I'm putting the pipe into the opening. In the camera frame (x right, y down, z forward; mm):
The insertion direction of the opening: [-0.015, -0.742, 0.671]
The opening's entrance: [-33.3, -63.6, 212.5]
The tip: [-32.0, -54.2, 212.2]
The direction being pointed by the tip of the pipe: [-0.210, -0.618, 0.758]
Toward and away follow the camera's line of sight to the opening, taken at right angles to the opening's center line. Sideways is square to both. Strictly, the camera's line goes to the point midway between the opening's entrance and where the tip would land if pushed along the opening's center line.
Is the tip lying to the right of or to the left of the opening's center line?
right
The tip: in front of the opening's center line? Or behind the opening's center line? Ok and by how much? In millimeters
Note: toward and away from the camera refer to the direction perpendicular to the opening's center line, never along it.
5.6 mm behind
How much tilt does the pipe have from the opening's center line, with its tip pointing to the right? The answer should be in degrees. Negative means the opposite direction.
-9
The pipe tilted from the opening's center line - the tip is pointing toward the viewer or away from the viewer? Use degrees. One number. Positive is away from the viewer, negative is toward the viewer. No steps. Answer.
11
